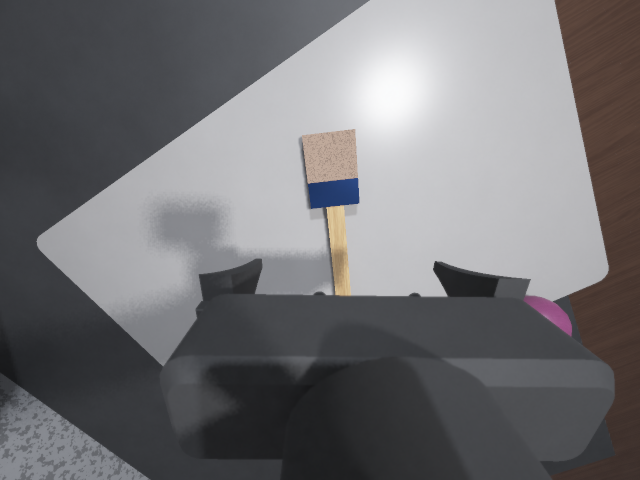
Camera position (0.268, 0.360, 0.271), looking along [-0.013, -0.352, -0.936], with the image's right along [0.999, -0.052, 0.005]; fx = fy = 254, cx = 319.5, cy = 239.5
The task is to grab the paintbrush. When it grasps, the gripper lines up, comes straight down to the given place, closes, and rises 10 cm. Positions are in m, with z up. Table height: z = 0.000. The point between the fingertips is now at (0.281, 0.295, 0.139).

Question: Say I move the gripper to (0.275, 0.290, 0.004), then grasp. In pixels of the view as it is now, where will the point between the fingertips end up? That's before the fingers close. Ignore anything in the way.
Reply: (328, 213)

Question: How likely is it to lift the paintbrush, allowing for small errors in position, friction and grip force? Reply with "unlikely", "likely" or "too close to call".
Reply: likely

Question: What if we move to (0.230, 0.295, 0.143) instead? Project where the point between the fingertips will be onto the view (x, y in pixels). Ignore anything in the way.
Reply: (258, 272)

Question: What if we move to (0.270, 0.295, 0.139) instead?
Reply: (328, 265)

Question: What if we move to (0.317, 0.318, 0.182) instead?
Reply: (452, 254)

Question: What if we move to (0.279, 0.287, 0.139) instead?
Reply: (344, 276)
